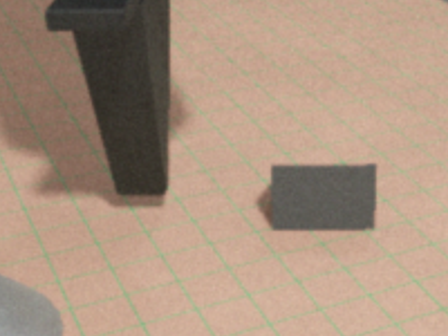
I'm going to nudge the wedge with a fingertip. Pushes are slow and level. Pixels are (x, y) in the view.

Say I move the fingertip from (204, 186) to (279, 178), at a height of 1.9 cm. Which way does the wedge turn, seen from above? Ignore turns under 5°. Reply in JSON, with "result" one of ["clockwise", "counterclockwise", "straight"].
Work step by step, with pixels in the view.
In the view, it goes mostly right.
The center of mass is at (323, 189). Projected to the push's height, it's at (323, 162).
The push's line passes below the center of mass.
Pushing right, below the center of mass, turns it counterclockwise.
Answer: {"result": "counterclockwise"}
